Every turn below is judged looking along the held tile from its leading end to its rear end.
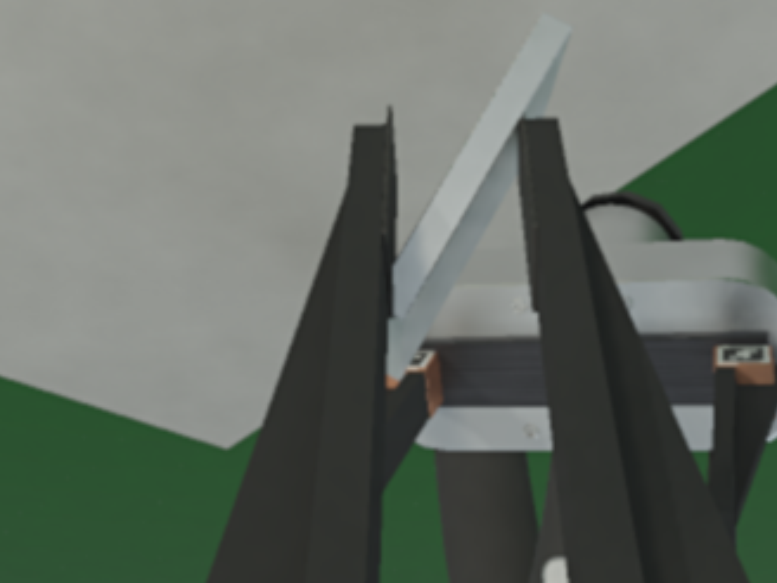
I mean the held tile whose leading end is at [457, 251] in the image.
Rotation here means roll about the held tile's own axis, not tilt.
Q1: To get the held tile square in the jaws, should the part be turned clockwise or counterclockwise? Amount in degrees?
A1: 30.9 deg clockwise
